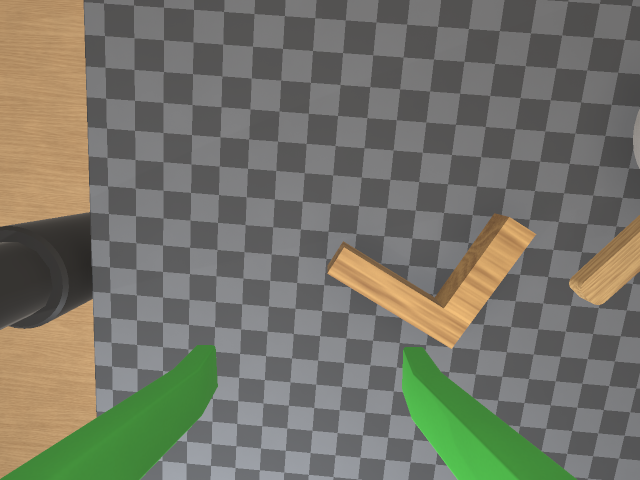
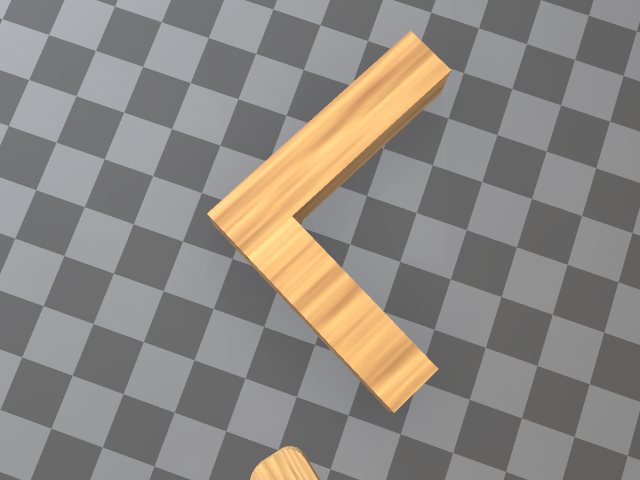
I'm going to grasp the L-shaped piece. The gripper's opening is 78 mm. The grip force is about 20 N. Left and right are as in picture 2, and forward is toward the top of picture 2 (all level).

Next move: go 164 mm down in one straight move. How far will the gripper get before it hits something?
About 146 mm
